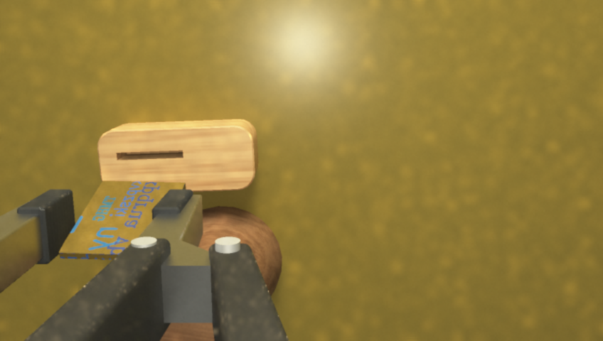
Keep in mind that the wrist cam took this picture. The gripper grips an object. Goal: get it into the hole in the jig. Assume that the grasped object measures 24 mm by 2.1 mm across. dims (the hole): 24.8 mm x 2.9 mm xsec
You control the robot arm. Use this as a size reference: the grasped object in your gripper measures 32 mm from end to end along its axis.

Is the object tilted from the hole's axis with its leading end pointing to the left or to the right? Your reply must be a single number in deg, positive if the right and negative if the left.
3

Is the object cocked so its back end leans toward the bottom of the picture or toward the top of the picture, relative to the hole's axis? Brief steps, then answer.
Leading end at (144, 184)
30 mm back along its center line: (110, 251)
If it were straight, that would be at (111, 213)
The difference has a component of 40.3 px toward the bottom of the picture
At about 3.96 px/mm, that's 40.3 / 3.96 = 10.2 mm
Its back end leans asin(10.2 / 30) = 20° that way, so its leading end points toward the top of the picture
Final answer: down

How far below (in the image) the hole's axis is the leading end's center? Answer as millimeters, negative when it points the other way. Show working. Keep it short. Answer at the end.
Leading end at (144, 184), hole at (149, 155)
Gap along the axis ≈ 51.0 mm
Pushed straight in, it lands at (180, 152)
Its miss has a component of 3.2 px toward the top of the picture
Scale that way ≈ 2.64 px/mm
Offset = 3.2 / 2.64 = 1.2 mm
Final answer: -1.2

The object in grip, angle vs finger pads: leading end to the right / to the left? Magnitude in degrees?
right, 3°

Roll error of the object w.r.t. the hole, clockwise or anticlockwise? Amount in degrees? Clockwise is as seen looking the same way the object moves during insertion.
clockwise, 2°

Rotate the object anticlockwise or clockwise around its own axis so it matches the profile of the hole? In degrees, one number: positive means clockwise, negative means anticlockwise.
-2
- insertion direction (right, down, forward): [0.00, -0.21, 0.98]
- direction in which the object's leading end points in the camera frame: [0.05, -0.53, 0.85]
